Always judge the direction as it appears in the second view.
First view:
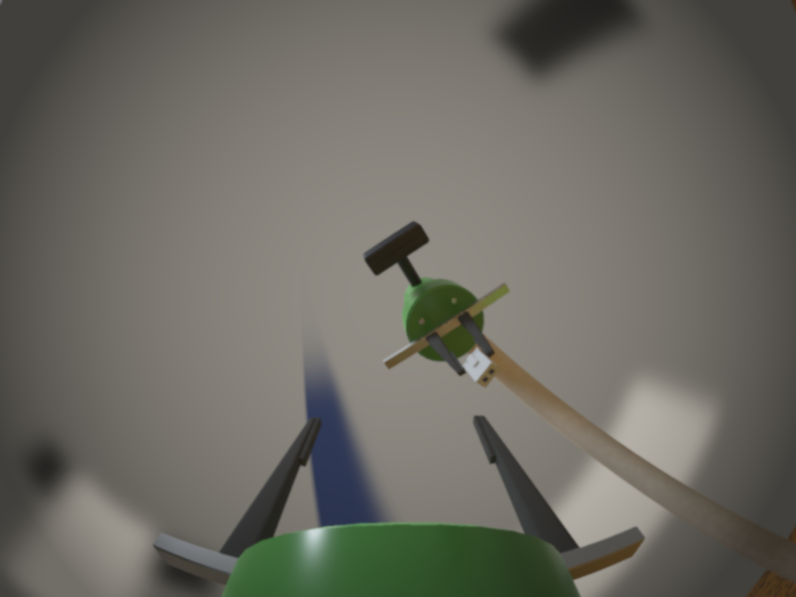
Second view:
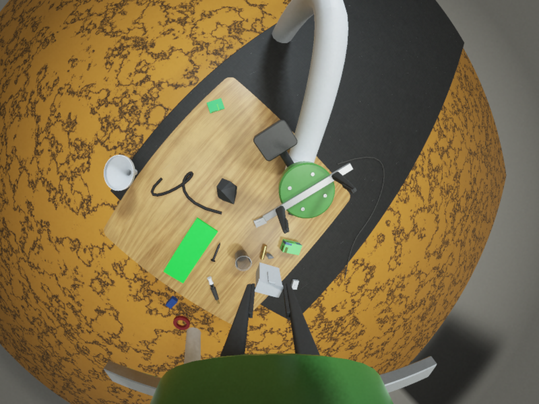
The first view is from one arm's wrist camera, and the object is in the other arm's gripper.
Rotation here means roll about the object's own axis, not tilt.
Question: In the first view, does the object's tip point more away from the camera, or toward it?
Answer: toward

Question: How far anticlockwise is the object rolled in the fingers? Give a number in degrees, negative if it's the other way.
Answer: -21
